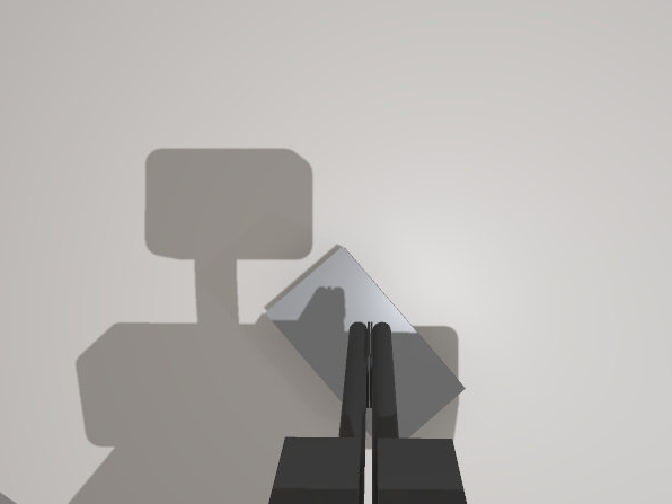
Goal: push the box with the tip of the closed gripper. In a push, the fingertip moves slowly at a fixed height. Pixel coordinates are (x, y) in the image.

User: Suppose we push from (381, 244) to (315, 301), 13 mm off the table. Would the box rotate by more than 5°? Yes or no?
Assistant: Yes
